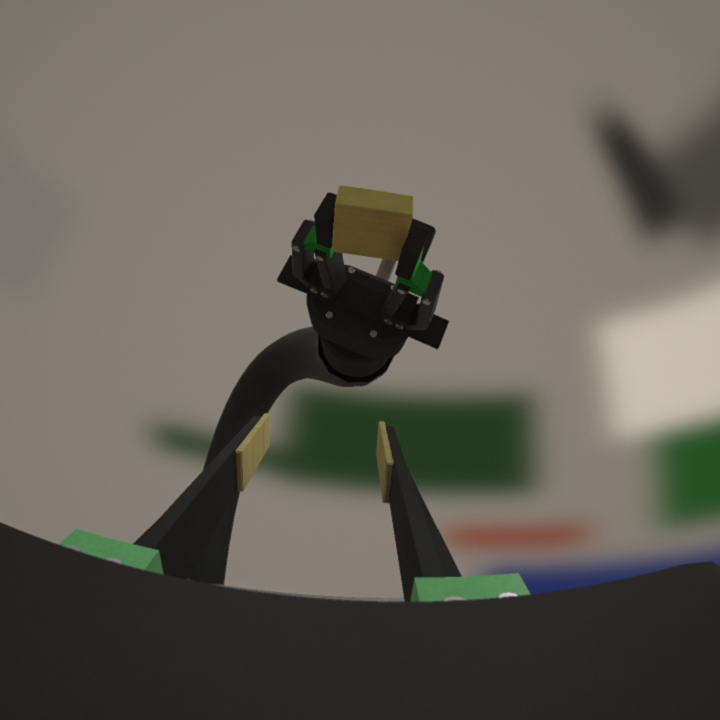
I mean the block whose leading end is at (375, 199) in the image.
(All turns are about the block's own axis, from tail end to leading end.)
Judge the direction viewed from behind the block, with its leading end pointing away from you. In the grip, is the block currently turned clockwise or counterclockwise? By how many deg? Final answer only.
clockwise, 17 degrees

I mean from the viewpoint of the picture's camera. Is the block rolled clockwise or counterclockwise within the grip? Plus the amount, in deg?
counterclockwise, 17 degrees
